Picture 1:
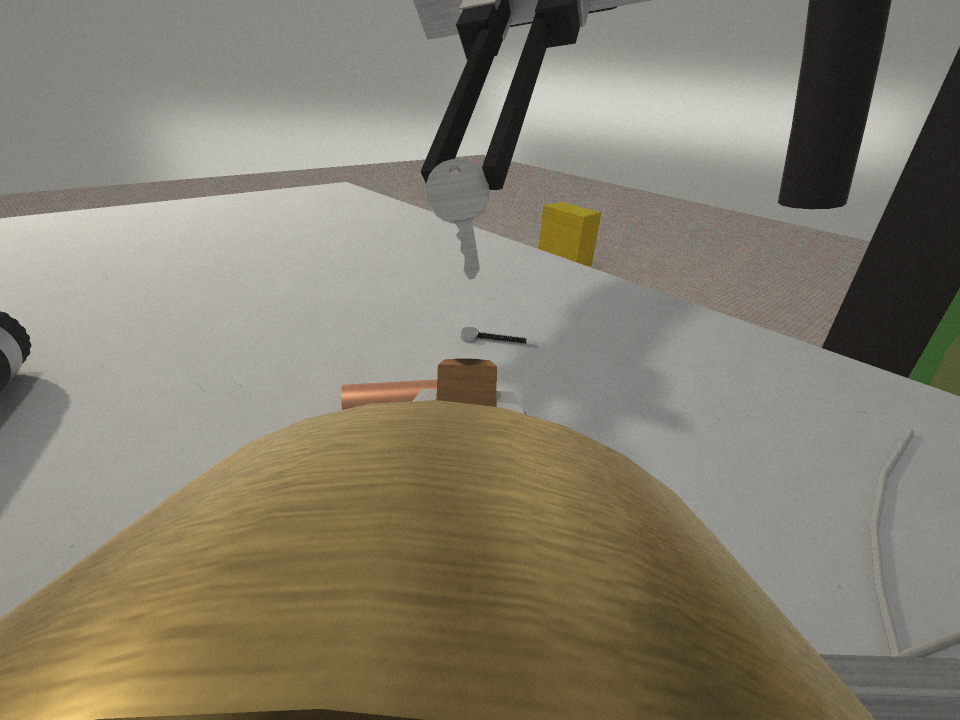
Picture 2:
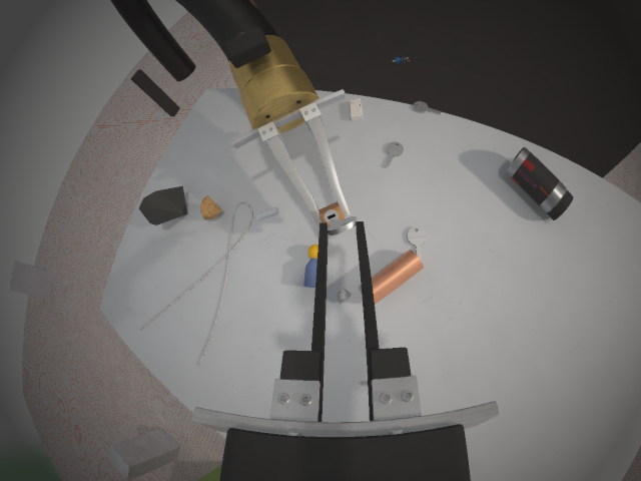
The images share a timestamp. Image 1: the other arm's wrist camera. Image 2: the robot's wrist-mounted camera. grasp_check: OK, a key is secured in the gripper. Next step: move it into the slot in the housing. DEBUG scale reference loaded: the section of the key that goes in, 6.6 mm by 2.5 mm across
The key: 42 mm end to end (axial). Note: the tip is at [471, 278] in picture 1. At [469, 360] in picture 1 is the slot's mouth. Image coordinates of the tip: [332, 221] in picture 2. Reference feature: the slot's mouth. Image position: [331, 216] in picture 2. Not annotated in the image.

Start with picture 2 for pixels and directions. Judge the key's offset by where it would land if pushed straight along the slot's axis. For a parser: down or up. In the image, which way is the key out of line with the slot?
up
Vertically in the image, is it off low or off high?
High
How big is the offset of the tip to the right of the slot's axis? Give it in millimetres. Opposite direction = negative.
-1
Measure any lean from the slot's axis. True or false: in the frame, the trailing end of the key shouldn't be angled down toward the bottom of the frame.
False
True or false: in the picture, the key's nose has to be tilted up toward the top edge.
True
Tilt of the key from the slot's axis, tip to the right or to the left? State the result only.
left
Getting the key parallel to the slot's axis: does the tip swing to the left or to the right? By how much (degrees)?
9° right
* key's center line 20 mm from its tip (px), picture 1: [462, 222]
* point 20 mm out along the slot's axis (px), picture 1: [471, 303]
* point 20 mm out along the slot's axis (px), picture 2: [333, 221]
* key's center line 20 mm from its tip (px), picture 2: [338, 223]
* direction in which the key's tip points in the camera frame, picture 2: [-0.17, -0.17, 0.97]
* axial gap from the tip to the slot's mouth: 28 mm
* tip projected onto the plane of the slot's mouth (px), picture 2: [330, 214]
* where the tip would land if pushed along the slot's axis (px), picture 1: [469, 359]
